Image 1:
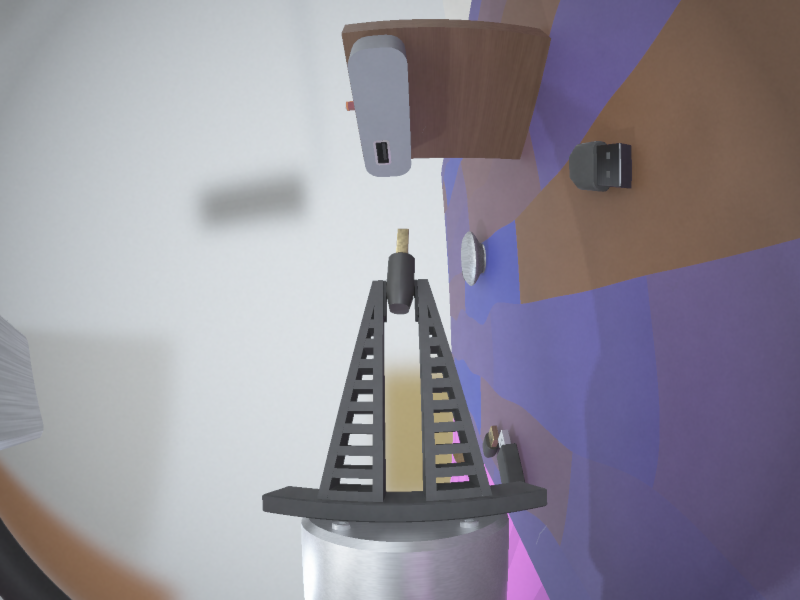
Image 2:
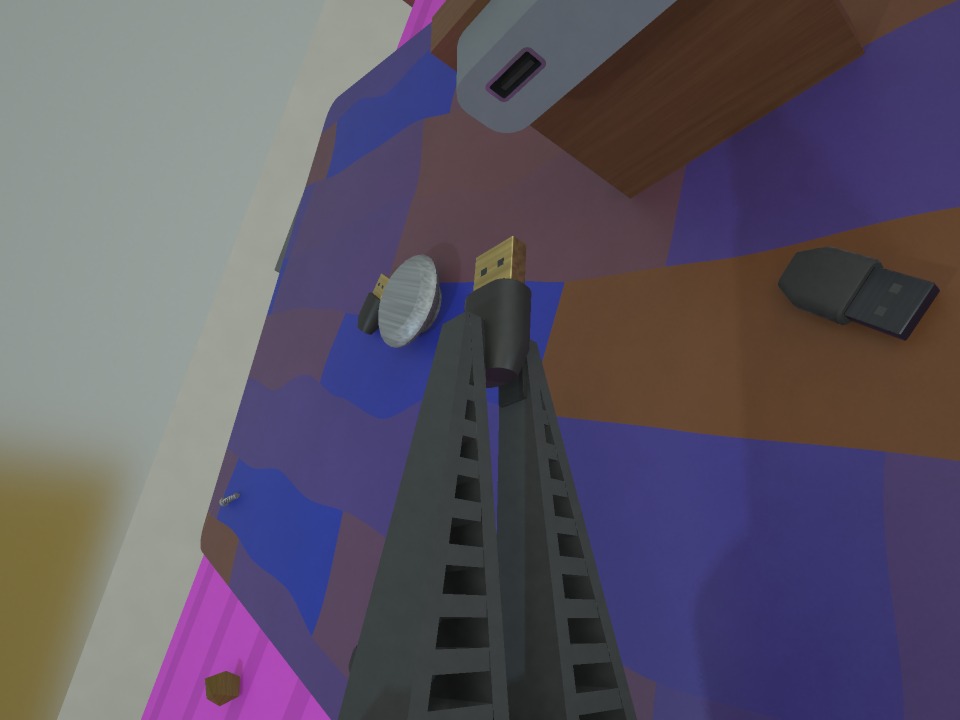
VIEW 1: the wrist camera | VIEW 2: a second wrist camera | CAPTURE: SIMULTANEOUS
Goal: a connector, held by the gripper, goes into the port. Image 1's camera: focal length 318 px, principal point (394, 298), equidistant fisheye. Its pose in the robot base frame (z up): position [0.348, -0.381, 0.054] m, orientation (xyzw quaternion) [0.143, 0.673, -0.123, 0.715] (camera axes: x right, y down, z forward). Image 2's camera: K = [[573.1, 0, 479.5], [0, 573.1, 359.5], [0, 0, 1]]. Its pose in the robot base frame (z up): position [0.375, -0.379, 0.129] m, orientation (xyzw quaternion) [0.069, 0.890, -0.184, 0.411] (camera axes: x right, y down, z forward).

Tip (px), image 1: (403, 236)
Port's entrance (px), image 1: (382, 153)
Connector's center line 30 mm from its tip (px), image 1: (399, 304)
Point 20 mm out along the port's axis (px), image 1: (382, 183)
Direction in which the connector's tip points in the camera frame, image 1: [0.06, -0.92, 0.39]
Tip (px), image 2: (500, 251)
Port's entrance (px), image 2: (515, 75)
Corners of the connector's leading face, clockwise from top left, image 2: (475, 257), (512, 234), (527, 244), (489, 266)
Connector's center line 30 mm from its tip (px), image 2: (493, 370)
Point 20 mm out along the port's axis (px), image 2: (518, 140)
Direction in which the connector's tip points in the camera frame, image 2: [0.07, -0.89, 0.45]
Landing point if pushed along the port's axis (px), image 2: (497, 129)
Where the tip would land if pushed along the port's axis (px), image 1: (400, 174)
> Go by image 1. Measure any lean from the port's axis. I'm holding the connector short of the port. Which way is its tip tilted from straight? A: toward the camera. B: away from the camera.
A
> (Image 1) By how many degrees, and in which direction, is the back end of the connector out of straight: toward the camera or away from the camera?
2°, away from the camera
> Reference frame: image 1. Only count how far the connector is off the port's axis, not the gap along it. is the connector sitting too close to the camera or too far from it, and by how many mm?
too far from the camera, 14 mm
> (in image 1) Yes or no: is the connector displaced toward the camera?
No
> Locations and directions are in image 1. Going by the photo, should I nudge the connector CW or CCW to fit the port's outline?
Nudge it 2° CCW.
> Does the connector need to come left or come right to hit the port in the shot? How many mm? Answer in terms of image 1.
Left, 8 mm
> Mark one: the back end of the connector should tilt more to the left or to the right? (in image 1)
right
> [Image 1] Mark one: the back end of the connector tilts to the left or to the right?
left
